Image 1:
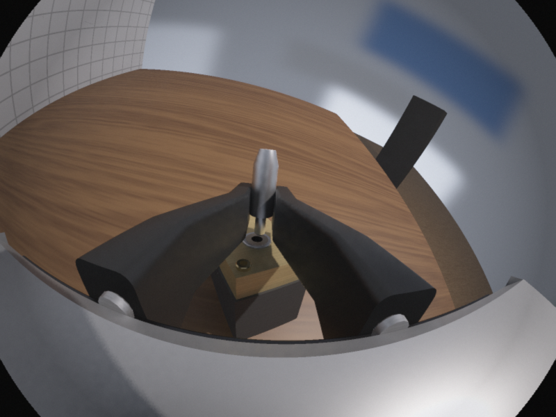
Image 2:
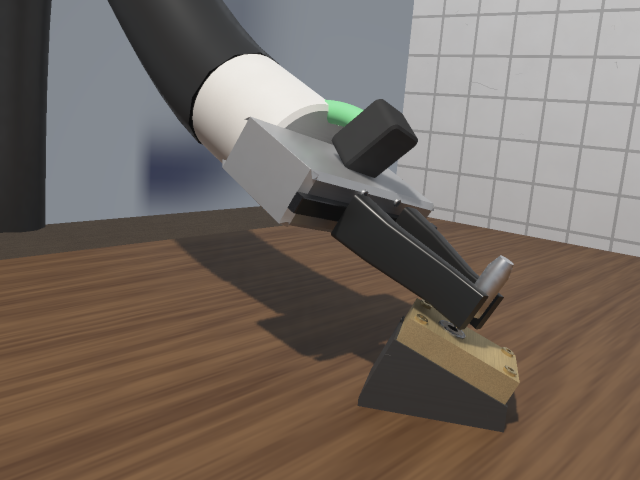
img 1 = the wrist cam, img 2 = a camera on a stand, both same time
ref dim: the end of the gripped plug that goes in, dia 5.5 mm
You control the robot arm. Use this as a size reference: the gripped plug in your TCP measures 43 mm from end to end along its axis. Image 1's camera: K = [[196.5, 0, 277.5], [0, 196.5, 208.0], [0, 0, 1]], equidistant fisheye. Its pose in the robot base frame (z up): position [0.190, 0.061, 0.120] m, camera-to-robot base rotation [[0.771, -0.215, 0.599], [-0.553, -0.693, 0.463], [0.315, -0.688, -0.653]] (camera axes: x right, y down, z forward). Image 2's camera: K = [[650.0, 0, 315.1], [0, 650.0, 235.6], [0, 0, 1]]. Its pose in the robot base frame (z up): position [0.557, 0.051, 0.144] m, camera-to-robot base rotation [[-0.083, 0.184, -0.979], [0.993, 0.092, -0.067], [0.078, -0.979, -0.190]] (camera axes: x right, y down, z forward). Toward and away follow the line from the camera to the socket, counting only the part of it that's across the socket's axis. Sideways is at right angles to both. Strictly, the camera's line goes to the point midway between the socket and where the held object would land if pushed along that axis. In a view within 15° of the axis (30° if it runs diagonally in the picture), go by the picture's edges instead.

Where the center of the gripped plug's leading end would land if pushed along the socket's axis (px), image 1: x=259, y=236
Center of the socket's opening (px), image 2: x=452, y=328
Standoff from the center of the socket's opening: 1.9 mm
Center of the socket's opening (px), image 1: x=257, y=239
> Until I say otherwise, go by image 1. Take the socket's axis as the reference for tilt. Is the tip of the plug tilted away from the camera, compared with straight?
No
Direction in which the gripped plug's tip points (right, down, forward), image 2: [-0.50, 0.81, 0.30]
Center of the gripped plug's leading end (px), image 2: x=457, y=327
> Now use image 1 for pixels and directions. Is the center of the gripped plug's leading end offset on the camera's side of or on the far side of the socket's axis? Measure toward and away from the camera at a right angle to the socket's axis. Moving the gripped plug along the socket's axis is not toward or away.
Far side
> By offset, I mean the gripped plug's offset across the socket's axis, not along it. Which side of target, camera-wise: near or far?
Far.
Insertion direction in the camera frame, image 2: [-0.46, 0.85, 0.26]
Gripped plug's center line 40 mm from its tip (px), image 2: x=503, y=264
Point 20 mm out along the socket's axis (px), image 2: x=473, y=295
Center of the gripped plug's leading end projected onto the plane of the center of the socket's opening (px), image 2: x=455, y=330
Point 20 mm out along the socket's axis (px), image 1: x=260, y=202
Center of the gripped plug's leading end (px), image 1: x=259, y=233
